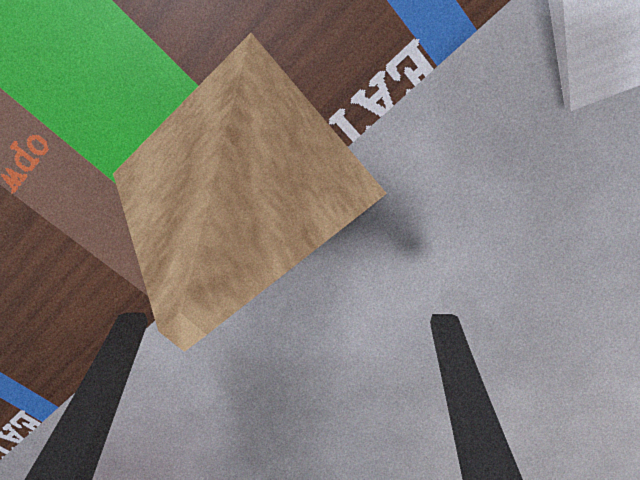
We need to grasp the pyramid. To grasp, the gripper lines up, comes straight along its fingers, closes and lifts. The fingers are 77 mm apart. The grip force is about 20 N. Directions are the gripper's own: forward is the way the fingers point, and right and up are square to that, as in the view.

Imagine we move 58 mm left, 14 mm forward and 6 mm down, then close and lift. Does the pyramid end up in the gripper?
No

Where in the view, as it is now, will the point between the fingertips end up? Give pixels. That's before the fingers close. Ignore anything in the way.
(101, 292)

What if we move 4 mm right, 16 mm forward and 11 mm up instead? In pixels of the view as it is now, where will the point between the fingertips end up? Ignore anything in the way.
(304, 248)

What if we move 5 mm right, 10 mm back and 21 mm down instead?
(306, 391)

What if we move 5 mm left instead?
(268, 317)
